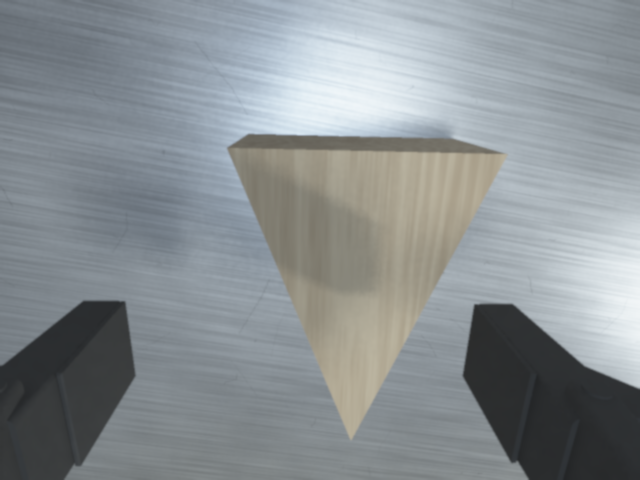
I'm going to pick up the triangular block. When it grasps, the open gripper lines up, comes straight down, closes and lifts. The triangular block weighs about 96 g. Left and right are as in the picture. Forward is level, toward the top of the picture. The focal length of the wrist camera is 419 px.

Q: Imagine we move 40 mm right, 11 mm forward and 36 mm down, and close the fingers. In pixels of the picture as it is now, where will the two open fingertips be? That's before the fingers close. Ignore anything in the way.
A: (293, 246) and (550, 250)

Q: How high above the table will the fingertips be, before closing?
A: 28 mm

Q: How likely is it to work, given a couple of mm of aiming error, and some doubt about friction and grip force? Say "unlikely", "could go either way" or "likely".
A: unlikely

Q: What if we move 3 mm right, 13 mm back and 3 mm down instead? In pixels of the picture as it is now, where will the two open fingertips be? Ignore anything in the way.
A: (154, 375) and (470, 375)

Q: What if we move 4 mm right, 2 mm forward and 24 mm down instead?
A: (174, 288) and (452, 291)
